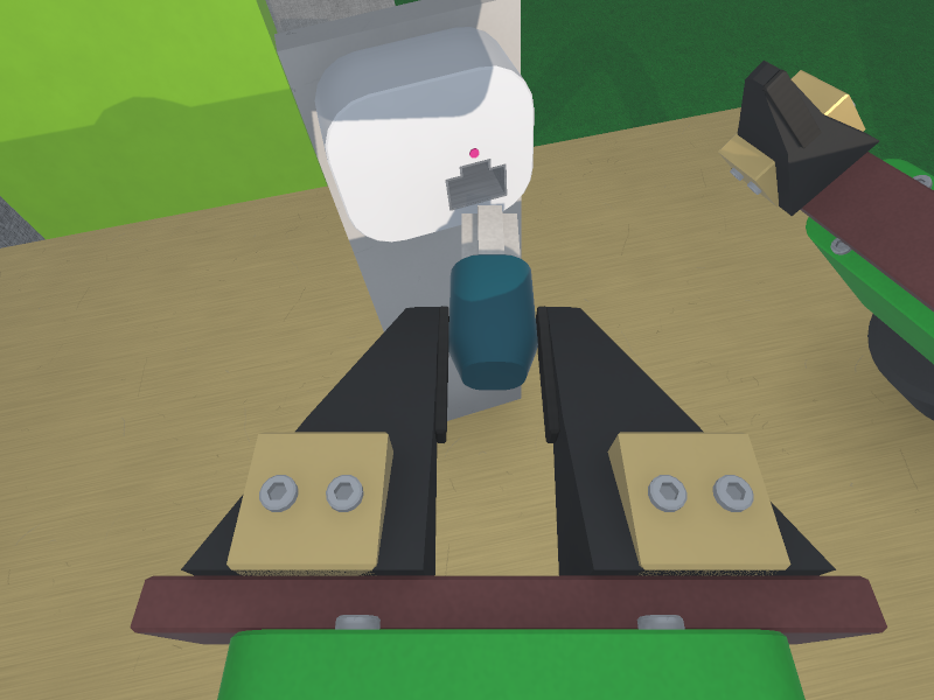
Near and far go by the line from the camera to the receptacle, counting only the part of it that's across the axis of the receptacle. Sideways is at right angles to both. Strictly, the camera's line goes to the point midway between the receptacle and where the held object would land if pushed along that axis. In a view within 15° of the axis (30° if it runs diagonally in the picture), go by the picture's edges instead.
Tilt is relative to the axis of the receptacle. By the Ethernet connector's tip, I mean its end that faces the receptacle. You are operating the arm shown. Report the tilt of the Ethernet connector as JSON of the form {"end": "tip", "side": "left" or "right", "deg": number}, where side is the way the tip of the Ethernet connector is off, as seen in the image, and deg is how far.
{"end": "tip", "side": "right", "deg": 16}
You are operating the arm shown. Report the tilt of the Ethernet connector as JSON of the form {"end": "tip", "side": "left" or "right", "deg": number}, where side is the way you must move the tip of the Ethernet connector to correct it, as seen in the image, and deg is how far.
{"end": "tip", "side": "left", "deg": 16}
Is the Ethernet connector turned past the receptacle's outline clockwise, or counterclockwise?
clockwise
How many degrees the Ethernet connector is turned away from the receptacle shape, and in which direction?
5° clockwise
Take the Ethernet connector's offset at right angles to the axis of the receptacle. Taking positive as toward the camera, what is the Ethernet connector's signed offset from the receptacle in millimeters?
-5.0 mm
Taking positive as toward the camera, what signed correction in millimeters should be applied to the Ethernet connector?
+5.0 mm
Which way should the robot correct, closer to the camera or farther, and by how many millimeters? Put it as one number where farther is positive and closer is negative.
-5.0 mm
